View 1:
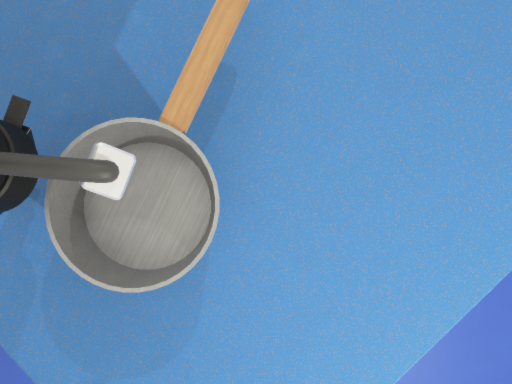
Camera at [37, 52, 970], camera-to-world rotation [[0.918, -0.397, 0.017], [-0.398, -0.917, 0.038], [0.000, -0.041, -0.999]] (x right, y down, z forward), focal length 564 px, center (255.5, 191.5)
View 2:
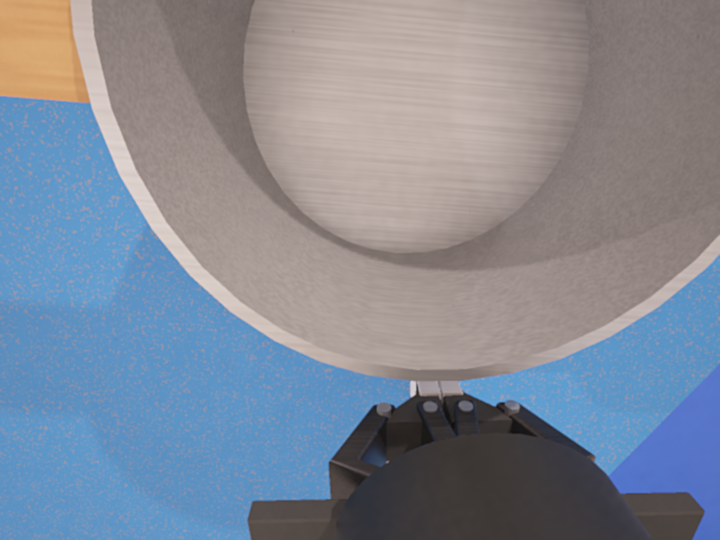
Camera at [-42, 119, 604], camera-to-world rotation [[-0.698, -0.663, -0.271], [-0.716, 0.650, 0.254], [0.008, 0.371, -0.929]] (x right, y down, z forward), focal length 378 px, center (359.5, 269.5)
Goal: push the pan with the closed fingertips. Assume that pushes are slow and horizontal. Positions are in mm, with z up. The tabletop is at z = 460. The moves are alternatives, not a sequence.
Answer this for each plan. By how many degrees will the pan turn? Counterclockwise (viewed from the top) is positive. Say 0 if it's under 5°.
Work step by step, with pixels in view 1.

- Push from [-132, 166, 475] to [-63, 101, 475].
Center of mass: [146, 196]
Path: [28, 173] to [129, 209]
Looking along the push, its line passes 17 mm right of the center of mass.
Pushing on the right turns it counterclockwise.
Answer: 7

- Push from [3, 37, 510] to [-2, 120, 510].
Center of mass: [146, 196]
Path: [225, 248] to [179, 158]
Looking along the push, its line passes 42 mm right of the center of mass.
Pushing on the right turns it counterclockwise.
Answer: 36

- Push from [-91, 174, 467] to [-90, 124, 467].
Center of mass: [146, 196]
Path: [70, 147] to [93, 198]
Looking along the push, its line passes 47 mm right of the center of mass.
Pushing on the right turns it counterclockwise.
Answer: 24
